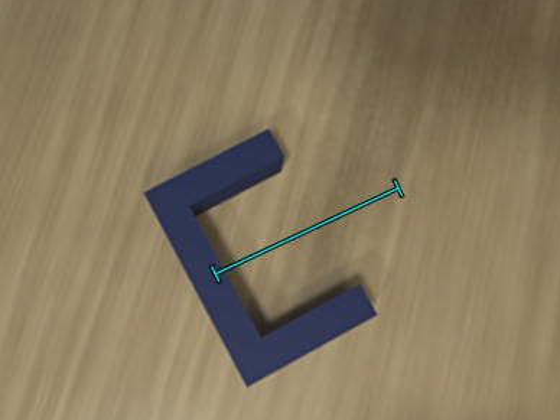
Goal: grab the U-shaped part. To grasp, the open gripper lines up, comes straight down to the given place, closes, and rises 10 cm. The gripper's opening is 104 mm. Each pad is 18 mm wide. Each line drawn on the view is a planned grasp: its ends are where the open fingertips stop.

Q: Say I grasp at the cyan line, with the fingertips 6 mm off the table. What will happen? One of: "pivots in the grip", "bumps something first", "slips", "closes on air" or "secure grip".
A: bumps something first
